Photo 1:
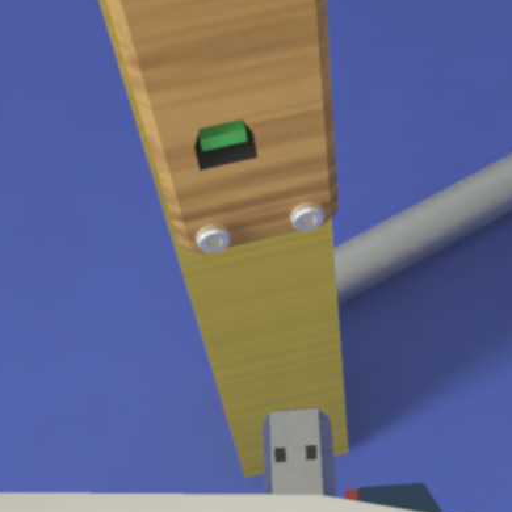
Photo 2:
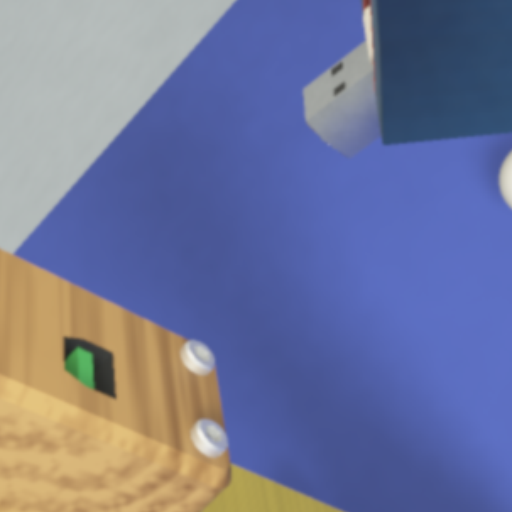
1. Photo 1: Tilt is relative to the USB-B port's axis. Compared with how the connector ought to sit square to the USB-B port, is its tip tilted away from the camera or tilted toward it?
Toward it
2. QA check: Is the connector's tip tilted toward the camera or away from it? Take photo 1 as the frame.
The tip is tilted 3° toward the camera.
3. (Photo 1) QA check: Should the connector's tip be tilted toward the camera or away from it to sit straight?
The tip should be tilted 3° away from the camera.
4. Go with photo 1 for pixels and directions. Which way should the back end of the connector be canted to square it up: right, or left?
It should be canted right.
